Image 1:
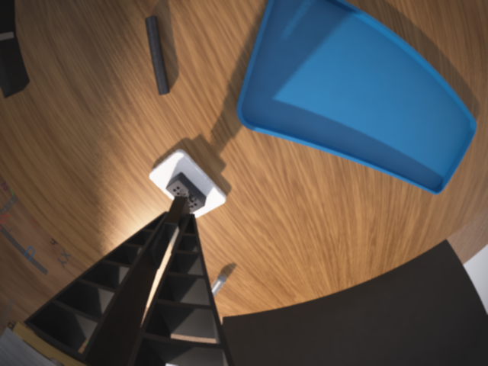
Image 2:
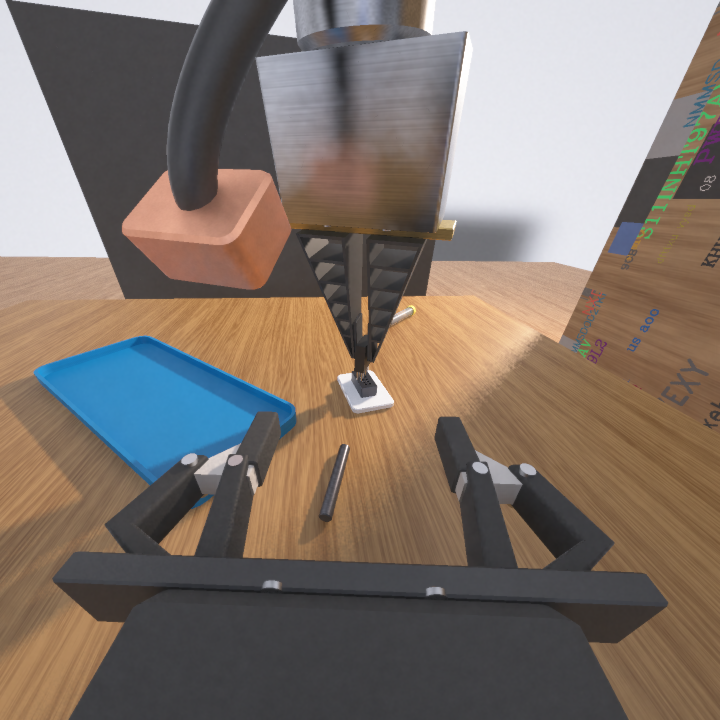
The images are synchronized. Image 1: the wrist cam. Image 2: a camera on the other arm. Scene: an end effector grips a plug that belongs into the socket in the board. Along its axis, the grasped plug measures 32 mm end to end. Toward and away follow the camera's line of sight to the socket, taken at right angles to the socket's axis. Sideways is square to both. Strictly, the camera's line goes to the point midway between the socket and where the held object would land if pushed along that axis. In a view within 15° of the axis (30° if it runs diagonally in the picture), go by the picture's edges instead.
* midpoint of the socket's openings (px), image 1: (185, 197)
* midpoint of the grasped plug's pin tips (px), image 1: (186, 200)
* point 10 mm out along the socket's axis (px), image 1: (181, 207)
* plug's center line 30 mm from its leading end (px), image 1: (175, 234)
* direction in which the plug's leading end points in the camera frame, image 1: [0.01, -0.58, 0.82]
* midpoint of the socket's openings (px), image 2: (364, 378)
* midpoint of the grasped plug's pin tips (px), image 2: (362, 374)
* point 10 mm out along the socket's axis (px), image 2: (364, 368)
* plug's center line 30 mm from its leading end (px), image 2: (365, 342)
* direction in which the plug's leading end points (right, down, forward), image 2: [-0.05, 0.85, 0.52]
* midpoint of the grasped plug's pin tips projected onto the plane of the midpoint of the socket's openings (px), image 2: (362, 377)
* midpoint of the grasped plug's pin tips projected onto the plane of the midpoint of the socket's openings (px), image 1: (187, 197)
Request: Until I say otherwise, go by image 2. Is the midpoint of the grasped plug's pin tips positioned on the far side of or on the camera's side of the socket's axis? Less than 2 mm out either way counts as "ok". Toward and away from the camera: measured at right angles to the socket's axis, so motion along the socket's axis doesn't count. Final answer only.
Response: ok
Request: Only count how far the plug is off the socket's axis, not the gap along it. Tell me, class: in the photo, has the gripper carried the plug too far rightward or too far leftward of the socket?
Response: It has carried it too far leftward.
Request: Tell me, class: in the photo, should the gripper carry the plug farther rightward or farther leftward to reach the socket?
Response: It should carry it farther rightward.
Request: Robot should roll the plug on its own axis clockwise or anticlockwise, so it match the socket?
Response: anticlockwise
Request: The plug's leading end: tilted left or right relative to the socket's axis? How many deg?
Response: left, 1 deg
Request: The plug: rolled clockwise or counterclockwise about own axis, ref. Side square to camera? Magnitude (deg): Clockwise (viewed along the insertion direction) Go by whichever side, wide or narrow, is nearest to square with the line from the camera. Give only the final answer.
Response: clockwise, 16 deg
